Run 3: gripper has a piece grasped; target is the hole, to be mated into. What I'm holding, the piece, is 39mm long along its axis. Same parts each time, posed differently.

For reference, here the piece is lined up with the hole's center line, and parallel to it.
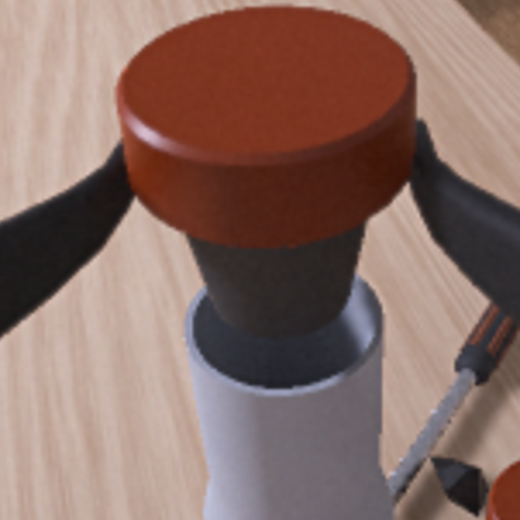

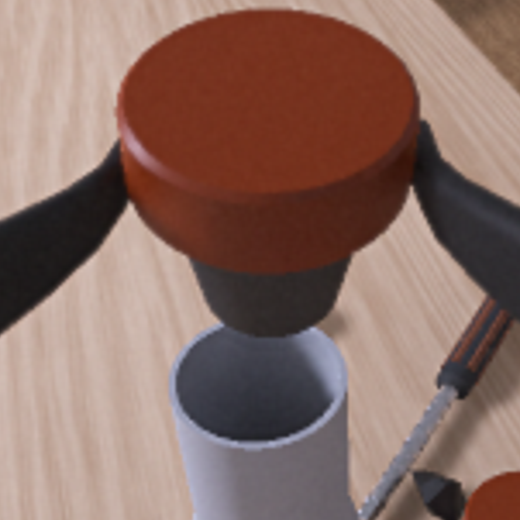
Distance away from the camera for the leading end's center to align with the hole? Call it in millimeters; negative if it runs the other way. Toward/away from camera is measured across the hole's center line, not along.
2.9
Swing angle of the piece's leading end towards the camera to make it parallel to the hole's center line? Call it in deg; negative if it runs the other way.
7
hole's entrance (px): [257, 377]

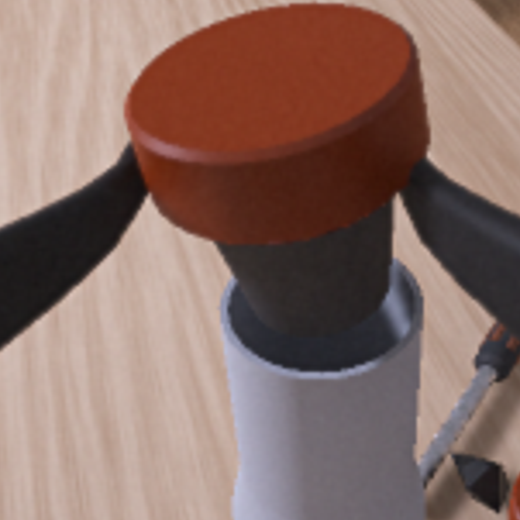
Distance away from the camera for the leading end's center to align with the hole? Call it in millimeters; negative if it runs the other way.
0.0
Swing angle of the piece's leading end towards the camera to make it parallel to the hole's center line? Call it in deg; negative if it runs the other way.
-1
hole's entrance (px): [321, 303]

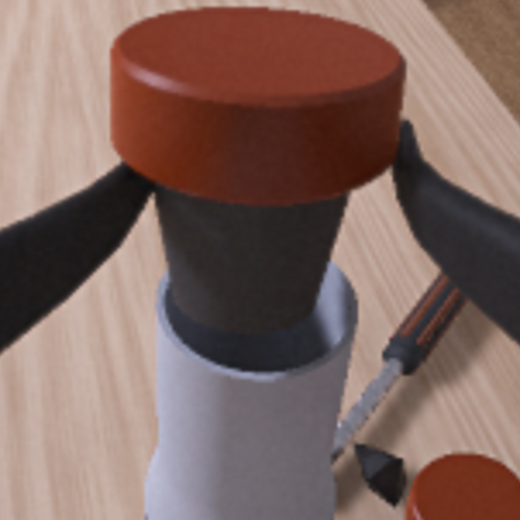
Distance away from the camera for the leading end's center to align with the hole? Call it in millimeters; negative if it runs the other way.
3.6
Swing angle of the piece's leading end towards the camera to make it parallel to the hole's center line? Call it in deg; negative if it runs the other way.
-13
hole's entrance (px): [257, 302]

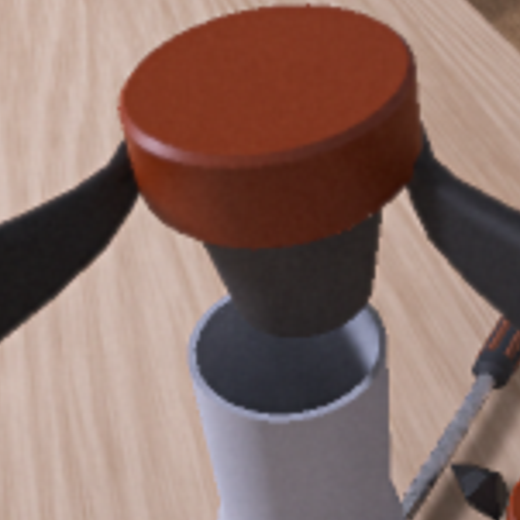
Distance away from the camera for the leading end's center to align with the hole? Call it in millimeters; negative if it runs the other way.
-2.5
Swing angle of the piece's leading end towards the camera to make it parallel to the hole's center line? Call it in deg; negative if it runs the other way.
0
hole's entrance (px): [286, 343]

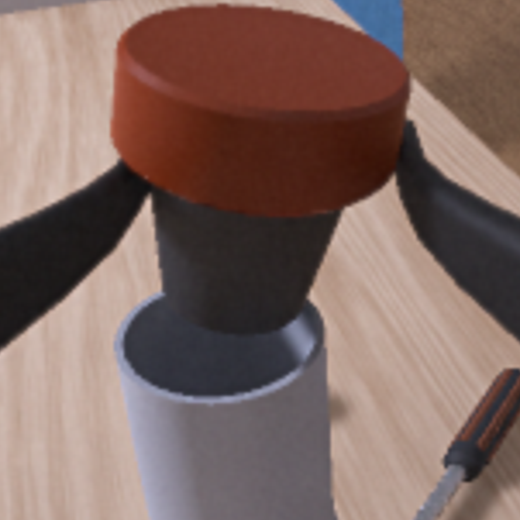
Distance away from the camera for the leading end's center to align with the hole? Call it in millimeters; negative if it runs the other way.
-3.9
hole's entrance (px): [219, 334]

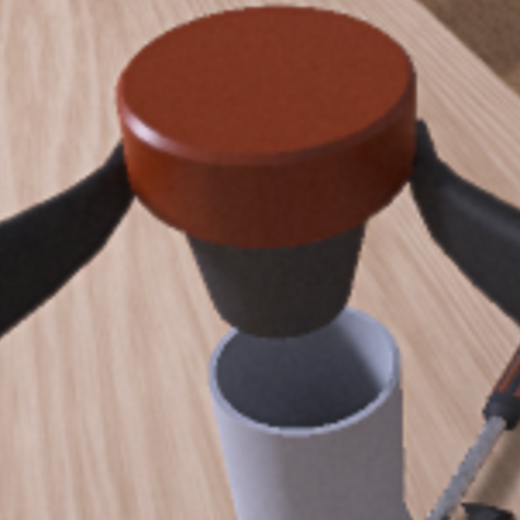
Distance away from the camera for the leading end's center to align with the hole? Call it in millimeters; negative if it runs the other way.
-0.4
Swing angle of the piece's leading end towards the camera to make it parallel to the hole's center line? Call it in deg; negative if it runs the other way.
4
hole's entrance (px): [303, 363]

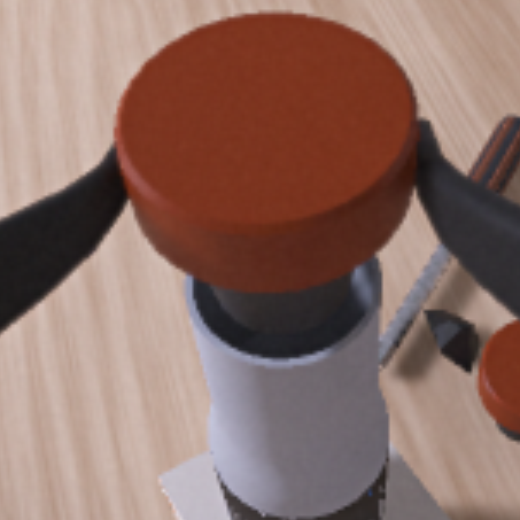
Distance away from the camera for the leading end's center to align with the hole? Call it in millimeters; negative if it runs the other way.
0.1
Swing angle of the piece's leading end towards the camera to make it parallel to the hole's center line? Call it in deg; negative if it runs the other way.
0
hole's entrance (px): [282, 280]
